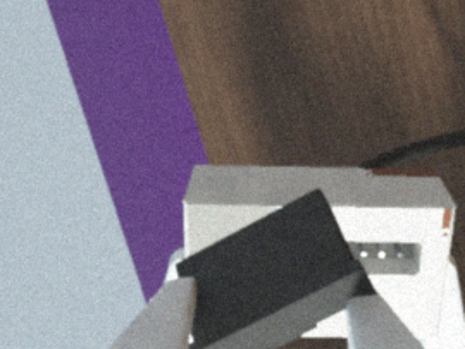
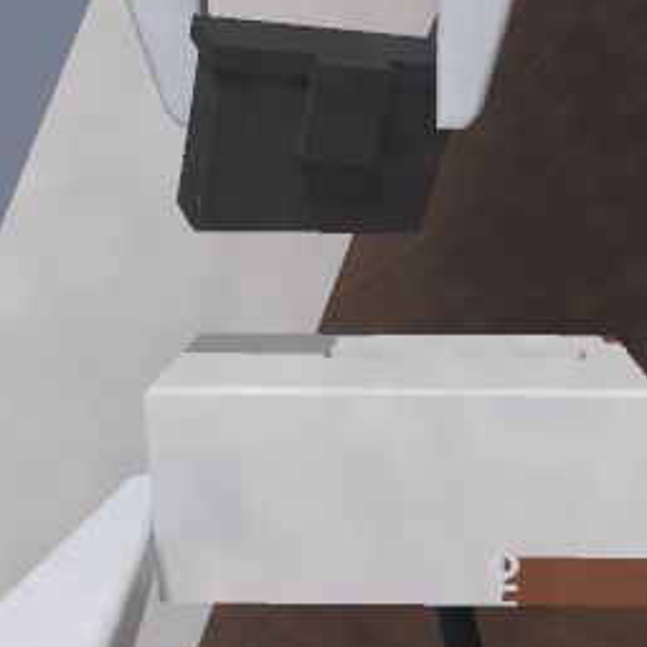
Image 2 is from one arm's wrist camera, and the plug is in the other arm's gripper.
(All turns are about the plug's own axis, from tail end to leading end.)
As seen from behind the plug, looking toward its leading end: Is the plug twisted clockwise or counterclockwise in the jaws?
counterclockwise
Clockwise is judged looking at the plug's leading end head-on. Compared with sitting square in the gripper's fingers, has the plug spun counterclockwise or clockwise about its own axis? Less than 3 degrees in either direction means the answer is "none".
clockwise
